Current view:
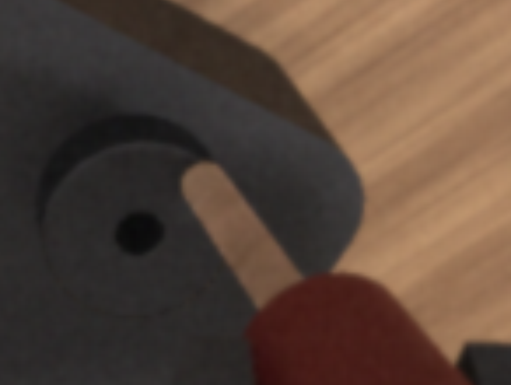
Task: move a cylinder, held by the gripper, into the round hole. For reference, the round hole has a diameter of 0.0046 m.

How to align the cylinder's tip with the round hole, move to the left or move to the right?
left

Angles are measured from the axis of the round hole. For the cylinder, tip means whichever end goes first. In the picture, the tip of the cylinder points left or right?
left

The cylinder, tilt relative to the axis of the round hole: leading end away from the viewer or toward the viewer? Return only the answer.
toward

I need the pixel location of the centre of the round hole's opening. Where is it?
[139, 234]

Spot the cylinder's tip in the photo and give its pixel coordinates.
[201, 180]

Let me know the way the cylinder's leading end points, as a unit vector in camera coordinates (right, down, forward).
[-0.24, -0.43, 0.87]

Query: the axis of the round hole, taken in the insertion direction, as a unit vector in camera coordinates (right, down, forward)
[-0.13, -0.42, 0.90]

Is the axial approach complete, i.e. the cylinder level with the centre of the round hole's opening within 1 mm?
yes

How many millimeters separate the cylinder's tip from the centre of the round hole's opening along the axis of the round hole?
0.3 mm

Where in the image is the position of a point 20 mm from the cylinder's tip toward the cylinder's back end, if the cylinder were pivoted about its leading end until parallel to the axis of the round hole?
[247, 283]

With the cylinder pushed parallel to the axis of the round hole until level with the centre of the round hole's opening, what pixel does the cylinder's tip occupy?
[200, 179]
